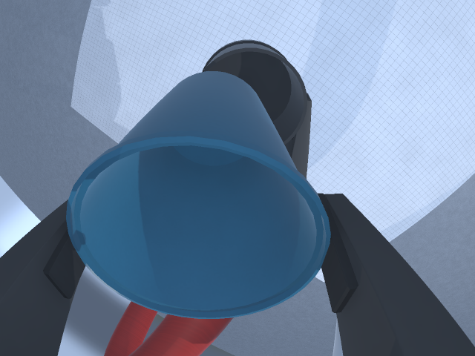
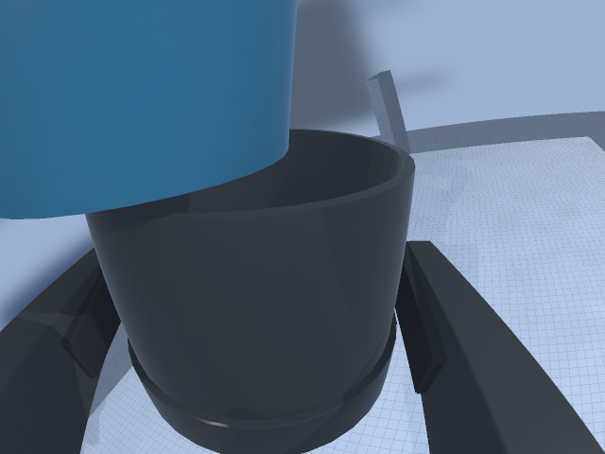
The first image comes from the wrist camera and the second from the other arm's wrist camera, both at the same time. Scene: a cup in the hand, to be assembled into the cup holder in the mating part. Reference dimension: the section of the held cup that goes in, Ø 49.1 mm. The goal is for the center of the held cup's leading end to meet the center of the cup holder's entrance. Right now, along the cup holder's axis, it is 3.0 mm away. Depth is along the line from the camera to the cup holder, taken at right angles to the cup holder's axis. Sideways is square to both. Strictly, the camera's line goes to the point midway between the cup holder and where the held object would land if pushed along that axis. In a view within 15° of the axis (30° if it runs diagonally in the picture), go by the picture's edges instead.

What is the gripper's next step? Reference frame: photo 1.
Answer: Swing the cup's back end 2 deg left, pivoting on its leading end. Move the cup 16.9 mm right and 8.8 mm toward the camera. Then slide it straight in.
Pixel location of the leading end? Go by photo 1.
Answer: (212, 122)
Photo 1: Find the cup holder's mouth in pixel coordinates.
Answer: (250, 105)
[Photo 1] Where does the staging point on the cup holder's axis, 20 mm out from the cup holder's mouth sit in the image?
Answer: (252, 120)
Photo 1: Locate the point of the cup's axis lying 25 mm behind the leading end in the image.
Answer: (209, 145)
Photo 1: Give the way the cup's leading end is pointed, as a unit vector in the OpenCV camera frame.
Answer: [-0.03, -0.55, 0.83]
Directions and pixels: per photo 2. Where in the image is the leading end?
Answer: (128, 152)
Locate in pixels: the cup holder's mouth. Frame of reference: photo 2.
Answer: (245, 152)
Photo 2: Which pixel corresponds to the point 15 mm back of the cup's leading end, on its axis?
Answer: (121, 54)
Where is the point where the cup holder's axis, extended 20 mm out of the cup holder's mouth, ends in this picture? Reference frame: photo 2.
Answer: (240, 32)
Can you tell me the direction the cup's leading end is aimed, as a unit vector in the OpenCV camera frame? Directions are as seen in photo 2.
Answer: [-0.03, 0.90, 0.43]
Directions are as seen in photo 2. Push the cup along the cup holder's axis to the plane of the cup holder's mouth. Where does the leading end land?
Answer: (131, 171)
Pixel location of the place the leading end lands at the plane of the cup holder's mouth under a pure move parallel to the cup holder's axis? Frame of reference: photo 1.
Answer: (213, 119)
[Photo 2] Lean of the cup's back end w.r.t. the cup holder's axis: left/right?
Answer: right
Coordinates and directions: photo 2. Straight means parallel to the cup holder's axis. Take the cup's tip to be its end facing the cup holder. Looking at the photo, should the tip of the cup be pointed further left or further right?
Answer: It should be pointed further right.
